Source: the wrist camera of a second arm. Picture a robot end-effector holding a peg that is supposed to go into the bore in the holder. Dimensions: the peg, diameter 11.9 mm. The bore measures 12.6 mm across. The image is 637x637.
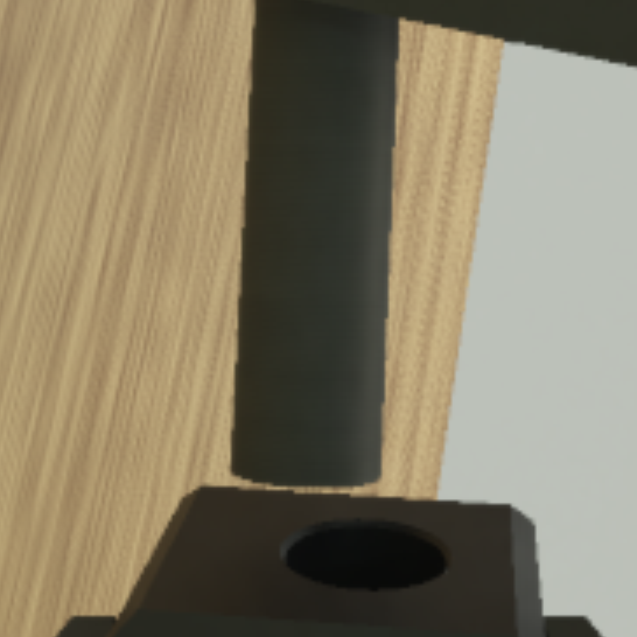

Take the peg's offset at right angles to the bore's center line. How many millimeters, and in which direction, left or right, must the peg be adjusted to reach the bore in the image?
4.9 mm, right

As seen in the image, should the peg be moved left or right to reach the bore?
Right

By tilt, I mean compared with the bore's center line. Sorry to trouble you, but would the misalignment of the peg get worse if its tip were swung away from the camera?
No

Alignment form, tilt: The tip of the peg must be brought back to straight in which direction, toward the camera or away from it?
The tip must be brought back 9.3° away from the camera.

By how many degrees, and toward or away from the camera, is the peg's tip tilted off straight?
9.3 degrees, toward the camera.

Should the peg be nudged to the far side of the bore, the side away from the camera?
No

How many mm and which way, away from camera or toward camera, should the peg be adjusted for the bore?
1.2 mm toward the camera.

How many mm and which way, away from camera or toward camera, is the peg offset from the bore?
1.2 mm away from the camera.
